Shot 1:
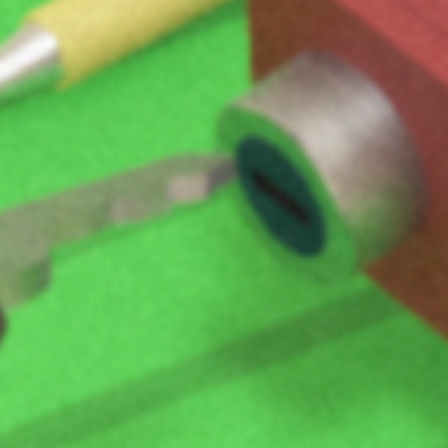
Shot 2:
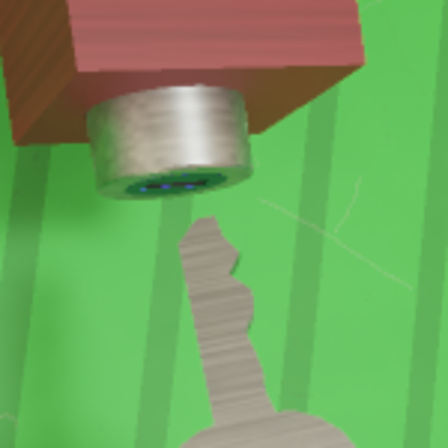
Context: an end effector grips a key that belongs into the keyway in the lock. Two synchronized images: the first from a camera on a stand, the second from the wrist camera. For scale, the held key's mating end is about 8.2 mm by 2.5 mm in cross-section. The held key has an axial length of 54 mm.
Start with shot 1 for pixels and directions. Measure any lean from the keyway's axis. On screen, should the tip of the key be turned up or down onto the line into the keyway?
up
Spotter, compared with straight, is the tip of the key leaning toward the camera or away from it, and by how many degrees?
Away from the camera, 12°
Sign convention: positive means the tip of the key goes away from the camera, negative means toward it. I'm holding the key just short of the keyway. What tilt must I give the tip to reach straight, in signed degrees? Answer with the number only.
-12
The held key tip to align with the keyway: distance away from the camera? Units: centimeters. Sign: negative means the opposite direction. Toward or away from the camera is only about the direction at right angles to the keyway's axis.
+0.74
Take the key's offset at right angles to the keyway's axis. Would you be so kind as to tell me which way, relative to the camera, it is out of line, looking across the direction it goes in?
Toward the camera
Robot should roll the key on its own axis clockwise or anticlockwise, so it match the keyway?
clockwise
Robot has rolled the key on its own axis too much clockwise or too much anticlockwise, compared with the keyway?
anticlockwise
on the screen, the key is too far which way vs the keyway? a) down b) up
b
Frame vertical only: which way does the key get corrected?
Toward the bottom
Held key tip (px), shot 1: (227, 166)
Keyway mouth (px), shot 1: (280, 196)
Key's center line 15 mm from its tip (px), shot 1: (111, 203)
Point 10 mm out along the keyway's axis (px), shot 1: (206, 246)
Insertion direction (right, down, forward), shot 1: [0.75, -0.55, 0.37]
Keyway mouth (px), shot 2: (176, 184)
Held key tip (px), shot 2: (206, 221)
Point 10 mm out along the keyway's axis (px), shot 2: (186, 257)
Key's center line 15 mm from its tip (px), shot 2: (228, 327)
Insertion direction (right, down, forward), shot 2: [-0.14, -0.99, 0.01]
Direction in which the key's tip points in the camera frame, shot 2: [-0.21, -0.93, 0.29]
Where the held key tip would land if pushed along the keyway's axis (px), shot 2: (198, 169)
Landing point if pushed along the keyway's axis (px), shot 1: (278, 132)
